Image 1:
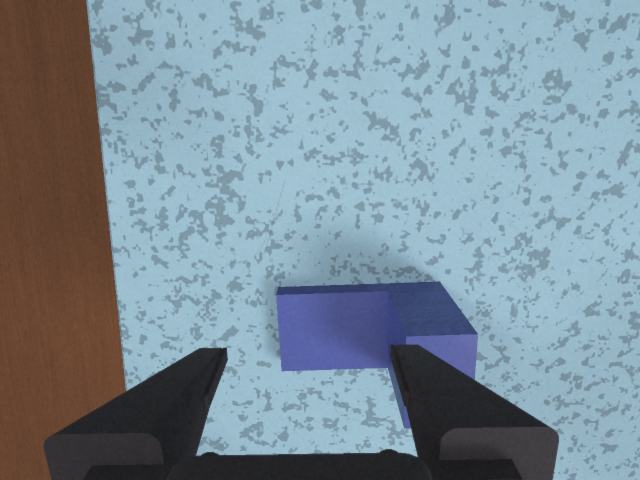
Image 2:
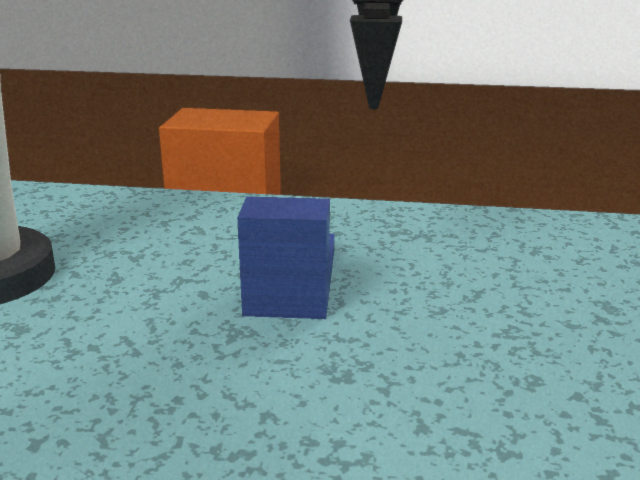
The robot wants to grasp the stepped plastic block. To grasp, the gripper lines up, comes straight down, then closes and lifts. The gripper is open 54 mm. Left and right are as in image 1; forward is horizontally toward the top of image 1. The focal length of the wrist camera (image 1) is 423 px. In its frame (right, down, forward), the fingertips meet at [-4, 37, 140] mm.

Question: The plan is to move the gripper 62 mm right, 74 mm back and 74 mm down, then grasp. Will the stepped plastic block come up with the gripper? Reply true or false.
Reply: true

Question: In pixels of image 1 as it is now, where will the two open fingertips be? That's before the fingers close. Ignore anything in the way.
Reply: [377, 401] and [476, 399]

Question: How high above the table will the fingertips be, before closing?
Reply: 47 mm

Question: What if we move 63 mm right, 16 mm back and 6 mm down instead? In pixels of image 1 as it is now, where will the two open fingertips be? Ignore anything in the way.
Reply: [411, 384] and [562, 381]

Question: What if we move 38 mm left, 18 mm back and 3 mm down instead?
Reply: [124, 395] and [278, 392]
